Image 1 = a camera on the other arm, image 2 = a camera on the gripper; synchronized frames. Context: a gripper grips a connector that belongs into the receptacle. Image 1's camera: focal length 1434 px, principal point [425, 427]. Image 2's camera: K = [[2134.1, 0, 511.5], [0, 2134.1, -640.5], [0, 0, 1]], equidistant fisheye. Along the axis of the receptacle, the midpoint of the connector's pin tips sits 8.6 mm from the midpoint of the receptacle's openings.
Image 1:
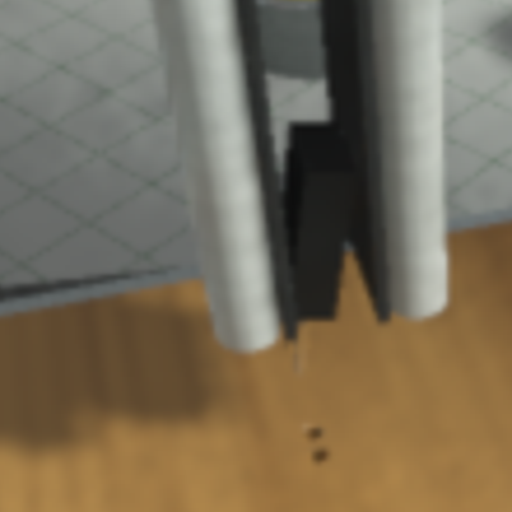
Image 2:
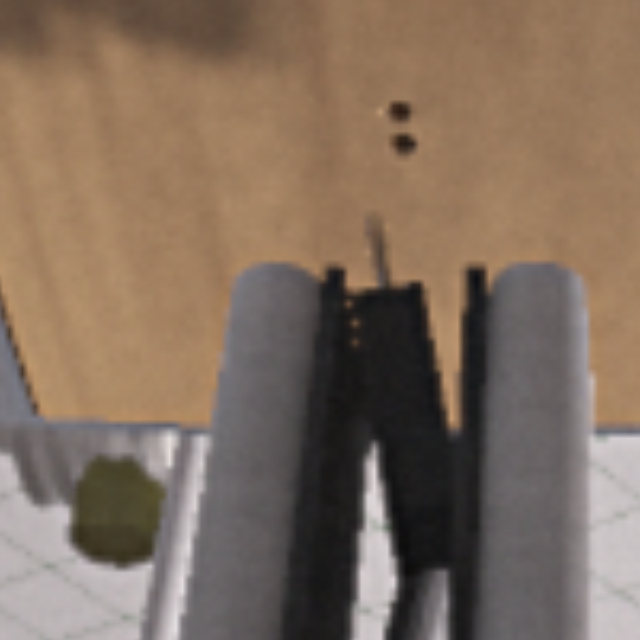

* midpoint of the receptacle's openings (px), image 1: [315, 443]
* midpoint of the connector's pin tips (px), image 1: [295, 358]
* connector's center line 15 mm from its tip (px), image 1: [316, 194]
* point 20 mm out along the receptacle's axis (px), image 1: [291, 245]
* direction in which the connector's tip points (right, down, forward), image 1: [-0.16, 0.72, 0.68]
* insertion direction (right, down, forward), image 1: [0.03, 0.70, 0.72]
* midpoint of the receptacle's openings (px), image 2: [400, 129]
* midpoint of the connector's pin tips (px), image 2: [375, 235]
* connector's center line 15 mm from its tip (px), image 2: [416, 467]
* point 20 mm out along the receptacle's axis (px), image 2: [373, 421]
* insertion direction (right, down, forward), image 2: [0.02, -0.42, 0.91]
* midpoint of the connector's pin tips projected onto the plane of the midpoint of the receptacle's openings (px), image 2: [387, 117]
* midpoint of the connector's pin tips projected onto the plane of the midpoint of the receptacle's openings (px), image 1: [305, 437]
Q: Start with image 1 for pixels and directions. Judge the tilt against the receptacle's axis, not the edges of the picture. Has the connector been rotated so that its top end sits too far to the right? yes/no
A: yes
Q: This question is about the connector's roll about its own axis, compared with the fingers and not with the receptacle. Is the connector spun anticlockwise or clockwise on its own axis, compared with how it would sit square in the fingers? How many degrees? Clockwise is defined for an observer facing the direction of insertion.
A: Can't tell exactly from this view: probably between 18° clockwise and 15° anticlockwise. A closer look or another angle would help.
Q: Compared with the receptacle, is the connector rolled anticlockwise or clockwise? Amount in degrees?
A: Hard to tell from this view: somewhere between 28° clockwise and 5° anticlockwise. I'd look again from closer, or from another side.
